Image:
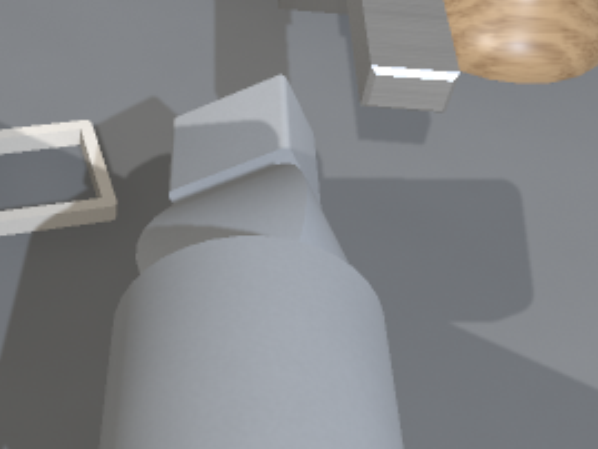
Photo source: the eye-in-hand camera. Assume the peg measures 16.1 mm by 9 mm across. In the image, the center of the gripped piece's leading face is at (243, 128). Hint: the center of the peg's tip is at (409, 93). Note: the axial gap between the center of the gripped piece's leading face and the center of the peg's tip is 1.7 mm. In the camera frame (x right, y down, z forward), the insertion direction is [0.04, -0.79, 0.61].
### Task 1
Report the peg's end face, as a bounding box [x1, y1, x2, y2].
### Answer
[367, 74, 453, 111]
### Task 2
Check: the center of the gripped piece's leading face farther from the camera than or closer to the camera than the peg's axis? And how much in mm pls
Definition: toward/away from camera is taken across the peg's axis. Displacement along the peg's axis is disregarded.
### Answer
Farther, 1.5 mm
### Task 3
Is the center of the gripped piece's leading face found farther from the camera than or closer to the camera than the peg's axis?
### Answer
Farther
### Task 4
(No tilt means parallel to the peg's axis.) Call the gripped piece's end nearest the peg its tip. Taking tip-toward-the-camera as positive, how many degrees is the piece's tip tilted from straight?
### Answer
-5 degrees
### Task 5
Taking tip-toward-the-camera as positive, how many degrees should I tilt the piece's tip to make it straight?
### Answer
5 degrees
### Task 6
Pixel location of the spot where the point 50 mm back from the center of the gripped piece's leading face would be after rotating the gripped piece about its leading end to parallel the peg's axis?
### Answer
(247, 337)
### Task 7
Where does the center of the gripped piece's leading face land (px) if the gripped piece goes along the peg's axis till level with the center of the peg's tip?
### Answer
(243, 122)
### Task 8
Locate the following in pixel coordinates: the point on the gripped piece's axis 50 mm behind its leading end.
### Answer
(246, 317)
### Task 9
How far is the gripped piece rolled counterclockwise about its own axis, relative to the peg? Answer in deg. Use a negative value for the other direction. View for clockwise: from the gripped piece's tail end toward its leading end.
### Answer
32
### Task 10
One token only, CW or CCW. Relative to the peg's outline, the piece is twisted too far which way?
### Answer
CCW
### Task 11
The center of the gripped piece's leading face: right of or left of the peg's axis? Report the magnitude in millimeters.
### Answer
Left, 30.7 mm
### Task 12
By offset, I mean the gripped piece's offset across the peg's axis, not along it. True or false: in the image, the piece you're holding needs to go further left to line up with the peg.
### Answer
False
